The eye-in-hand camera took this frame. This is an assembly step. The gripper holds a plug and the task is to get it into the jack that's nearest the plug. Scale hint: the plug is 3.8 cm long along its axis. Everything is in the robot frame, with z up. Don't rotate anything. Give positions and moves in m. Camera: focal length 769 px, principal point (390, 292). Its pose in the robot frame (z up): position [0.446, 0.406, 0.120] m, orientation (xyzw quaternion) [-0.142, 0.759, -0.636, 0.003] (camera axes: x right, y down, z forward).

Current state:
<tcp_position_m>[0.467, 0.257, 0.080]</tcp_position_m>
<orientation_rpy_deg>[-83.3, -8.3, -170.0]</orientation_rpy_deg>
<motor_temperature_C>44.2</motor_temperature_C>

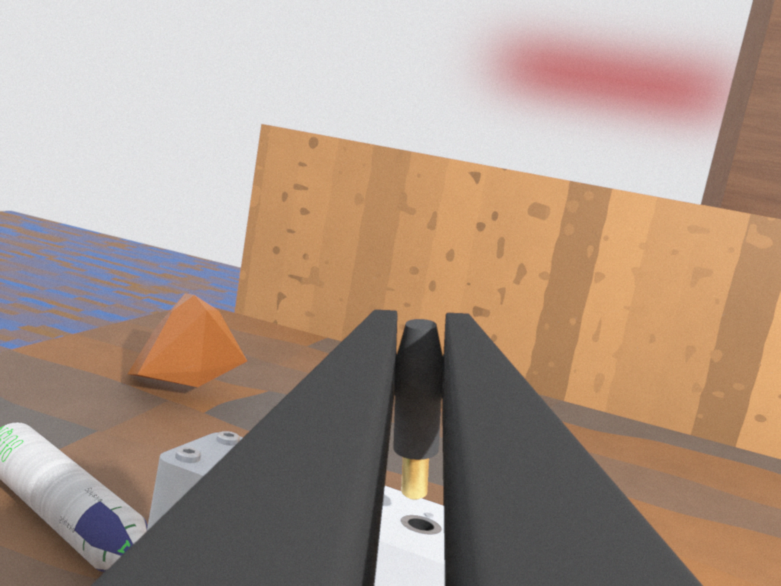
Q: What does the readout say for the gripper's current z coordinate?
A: 0.080

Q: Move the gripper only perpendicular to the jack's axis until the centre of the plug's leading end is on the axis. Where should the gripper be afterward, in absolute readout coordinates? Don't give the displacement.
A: [0.464, 0.256, 0.080]

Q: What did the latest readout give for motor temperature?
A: 44.2 C
